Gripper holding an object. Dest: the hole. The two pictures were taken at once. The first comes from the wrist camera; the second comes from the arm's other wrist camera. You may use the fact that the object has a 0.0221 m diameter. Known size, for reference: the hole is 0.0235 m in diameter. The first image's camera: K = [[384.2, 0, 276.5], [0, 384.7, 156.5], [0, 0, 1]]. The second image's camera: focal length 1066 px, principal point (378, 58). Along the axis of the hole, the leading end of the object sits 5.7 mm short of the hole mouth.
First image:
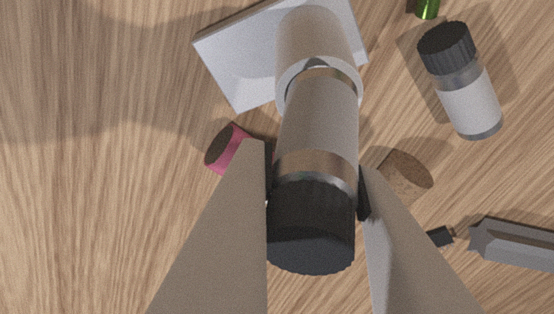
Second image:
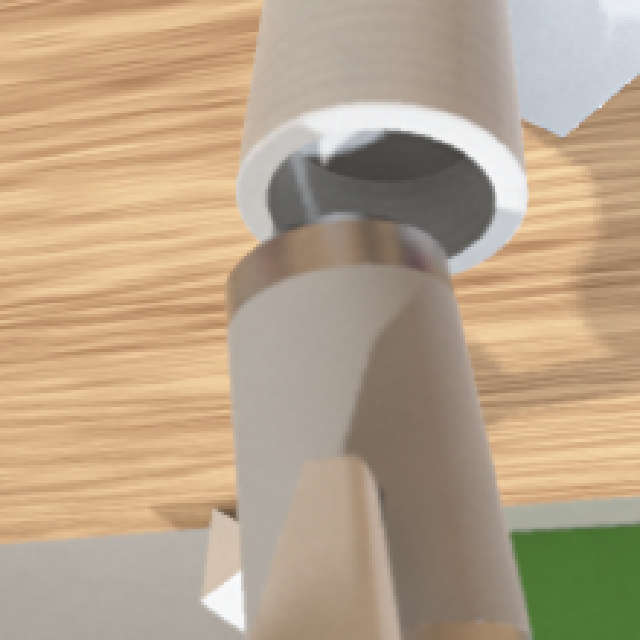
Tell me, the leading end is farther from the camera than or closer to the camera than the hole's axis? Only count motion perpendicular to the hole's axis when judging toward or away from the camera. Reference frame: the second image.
Farther
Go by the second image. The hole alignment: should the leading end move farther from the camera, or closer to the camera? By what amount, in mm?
2.5 mm closer
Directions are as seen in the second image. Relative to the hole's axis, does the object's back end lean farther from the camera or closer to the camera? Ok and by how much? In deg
4° farther
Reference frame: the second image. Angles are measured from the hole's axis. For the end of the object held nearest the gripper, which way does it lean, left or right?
right
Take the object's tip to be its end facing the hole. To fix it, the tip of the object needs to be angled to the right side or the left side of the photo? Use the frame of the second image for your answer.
It needs to be angled to the right side.
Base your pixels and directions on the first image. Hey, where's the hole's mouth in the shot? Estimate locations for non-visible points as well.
(318, 97)
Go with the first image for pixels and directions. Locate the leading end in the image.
(322, 93)
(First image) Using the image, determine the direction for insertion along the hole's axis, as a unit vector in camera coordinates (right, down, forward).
[-0.01, -0.65, 0.76]
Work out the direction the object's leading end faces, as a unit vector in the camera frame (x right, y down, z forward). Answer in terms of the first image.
[0.15, -0.72, 0.68]
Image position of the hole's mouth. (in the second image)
(381, 205)
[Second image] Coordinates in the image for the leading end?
(335, 264)
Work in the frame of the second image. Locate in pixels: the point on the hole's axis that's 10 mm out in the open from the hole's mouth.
(378, 289)
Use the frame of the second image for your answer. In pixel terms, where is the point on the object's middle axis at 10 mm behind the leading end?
(348, 357)
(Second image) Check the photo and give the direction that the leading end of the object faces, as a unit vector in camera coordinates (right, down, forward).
[-0.15, -0.74, 0.66]
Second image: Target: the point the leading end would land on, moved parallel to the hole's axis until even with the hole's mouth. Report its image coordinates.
(337, 218)
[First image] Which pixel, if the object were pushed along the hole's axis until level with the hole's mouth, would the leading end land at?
(321, 84)
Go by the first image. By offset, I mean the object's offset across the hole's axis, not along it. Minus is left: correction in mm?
-1.5 mm
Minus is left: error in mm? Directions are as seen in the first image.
1.5 mm
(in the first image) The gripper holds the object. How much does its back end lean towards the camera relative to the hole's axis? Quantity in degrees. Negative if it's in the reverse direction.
-4
